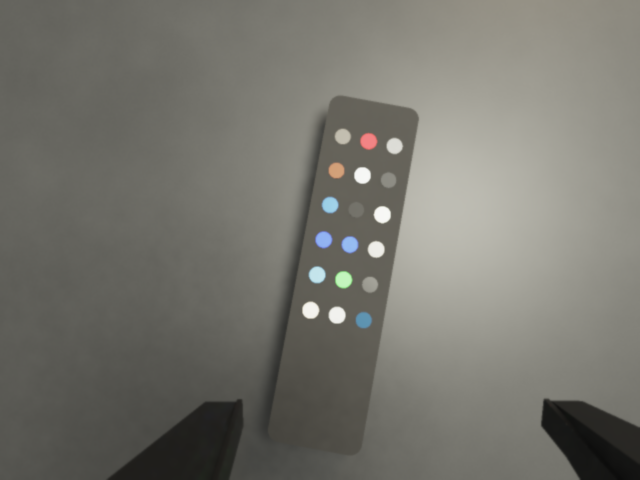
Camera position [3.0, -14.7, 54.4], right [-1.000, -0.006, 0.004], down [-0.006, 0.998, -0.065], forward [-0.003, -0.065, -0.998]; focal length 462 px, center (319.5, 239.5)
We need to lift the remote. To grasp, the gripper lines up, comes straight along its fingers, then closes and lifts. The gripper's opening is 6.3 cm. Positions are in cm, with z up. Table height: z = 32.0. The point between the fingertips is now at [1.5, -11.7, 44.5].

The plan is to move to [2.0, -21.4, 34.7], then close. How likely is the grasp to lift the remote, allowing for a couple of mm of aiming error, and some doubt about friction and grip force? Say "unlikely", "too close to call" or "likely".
unlikely

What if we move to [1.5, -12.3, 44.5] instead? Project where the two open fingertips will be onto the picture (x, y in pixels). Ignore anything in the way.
[243, 382] and [540, 382]

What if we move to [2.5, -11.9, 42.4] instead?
[216, 379] and [461, 378]
